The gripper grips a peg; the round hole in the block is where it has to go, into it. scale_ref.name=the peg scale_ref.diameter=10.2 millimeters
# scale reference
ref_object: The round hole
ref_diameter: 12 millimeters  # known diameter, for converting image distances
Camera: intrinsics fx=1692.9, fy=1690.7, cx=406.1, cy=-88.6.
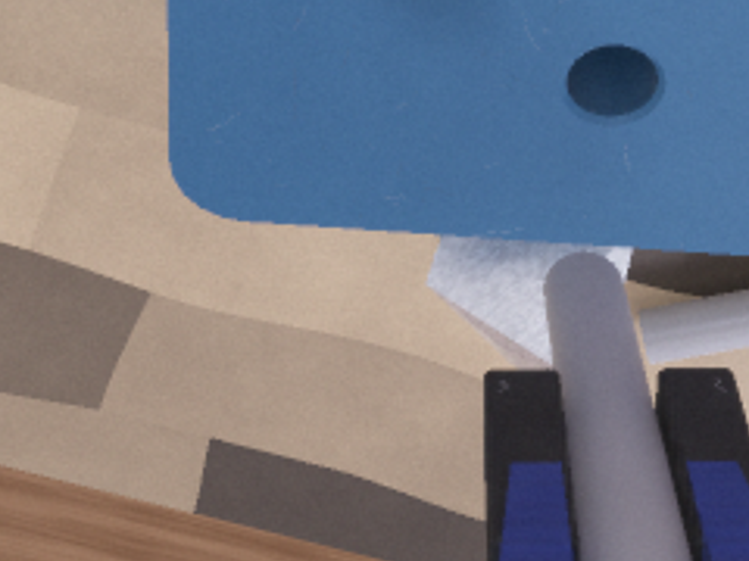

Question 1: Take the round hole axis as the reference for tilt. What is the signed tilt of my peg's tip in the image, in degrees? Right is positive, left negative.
-3°
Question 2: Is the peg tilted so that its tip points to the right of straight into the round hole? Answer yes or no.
no
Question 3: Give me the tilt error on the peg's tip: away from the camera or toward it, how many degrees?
Away from the camera, 22°
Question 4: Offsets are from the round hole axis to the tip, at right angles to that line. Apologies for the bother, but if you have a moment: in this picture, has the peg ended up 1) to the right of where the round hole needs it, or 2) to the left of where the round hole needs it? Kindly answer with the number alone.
2
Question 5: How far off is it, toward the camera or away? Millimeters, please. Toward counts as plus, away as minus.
-15.4 mm
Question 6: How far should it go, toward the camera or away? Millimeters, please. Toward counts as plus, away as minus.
+15.4 mm
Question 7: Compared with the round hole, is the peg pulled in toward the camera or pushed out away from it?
Pushed out
